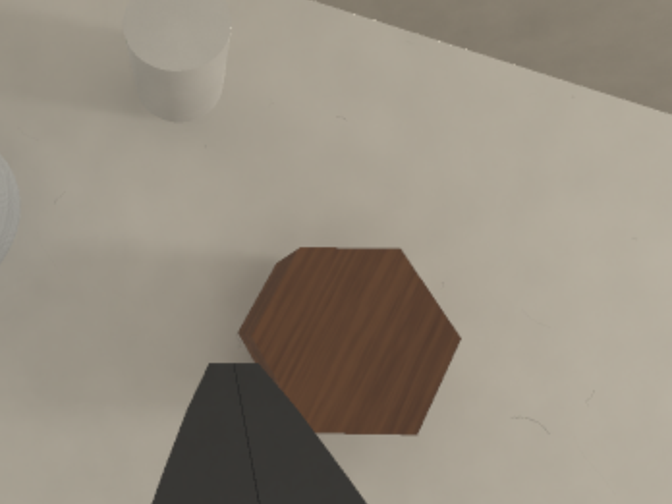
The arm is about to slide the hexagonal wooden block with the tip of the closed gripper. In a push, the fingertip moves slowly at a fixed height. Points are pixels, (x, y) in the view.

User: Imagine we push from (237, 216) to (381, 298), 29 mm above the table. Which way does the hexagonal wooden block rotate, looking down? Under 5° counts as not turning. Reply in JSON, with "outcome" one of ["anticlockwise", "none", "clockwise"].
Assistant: {"outcome": "clockwise"}
